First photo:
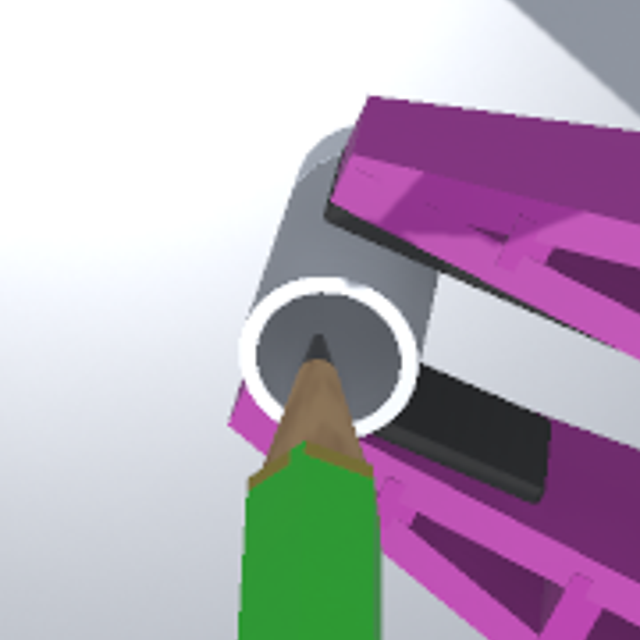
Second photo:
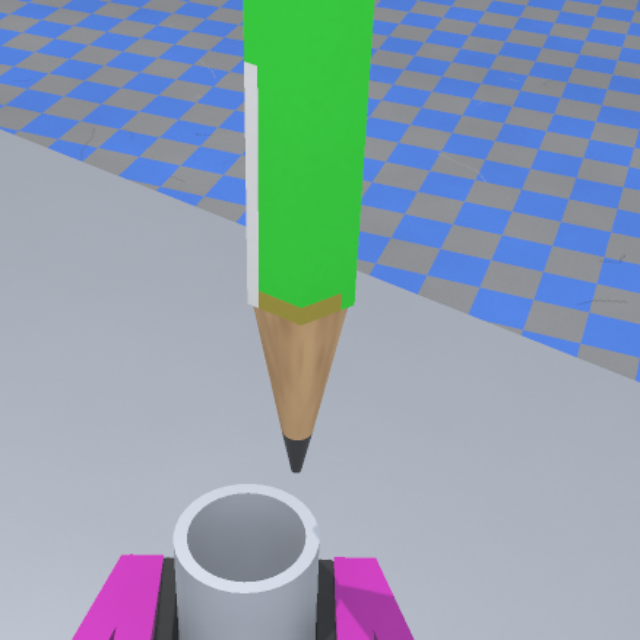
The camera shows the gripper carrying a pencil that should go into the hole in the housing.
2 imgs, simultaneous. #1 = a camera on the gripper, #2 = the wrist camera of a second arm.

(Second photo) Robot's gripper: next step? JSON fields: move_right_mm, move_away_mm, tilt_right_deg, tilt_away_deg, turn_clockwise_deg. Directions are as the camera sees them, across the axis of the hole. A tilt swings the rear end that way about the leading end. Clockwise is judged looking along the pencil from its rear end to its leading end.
{"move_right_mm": -4.5, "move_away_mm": -1.7, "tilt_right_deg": 0, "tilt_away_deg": 7, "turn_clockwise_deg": 0}
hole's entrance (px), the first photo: (328, 359)
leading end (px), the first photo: (318, 339)
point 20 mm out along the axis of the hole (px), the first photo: (292, 487)
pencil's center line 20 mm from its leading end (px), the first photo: (315, 484)
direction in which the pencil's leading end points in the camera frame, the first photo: [0.01, -0.56, 0.83]
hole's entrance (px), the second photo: (246, 535)
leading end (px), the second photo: (296, 469)
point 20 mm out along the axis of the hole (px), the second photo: (244, 363)
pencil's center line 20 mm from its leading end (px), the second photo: (300, 304)
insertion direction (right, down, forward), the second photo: [-0.01, 0.84, 0.54]
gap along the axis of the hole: 7 mm
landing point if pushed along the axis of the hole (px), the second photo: (295, 522)
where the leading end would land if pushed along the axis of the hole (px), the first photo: (329, 300)
